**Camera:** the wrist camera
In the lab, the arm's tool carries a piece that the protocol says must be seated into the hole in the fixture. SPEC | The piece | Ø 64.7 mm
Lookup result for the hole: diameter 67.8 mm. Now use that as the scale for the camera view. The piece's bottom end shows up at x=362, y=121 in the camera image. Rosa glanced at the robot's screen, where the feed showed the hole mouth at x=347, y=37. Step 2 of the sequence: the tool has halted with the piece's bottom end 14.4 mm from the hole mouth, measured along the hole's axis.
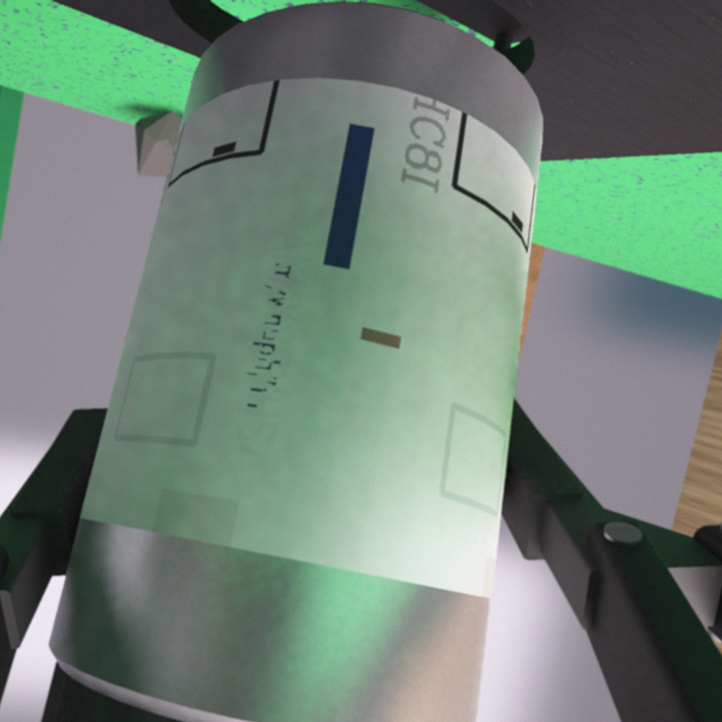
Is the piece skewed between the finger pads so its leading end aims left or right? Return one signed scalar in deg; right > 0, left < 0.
13
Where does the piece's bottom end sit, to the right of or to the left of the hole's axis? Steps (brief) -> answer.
Leading end at x=362, y=121, hole at x=347, y=37
Gap along the axis ≈ 14.4 mm
Pushed straight in, it lands at x=378, y=43
Its miss has a component of 32.1 px right
Scale that way ≈ 5.37 px/mm
Offset = 32.1 / 5.37 = 6.0 mm
So: right
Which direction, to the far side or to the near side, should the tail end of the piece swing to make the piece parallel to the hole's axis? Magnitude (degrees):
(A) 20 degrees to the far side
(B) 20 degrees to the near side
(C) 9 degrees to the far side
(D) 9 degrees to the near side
A
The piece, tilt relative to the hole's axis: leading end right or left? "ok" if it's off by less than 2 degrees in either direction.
ok
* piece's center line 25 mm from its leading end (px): x=340, y=242
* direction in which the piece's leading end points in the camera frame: [0.19, -0.95, 0.25]
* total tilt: 20 degrees
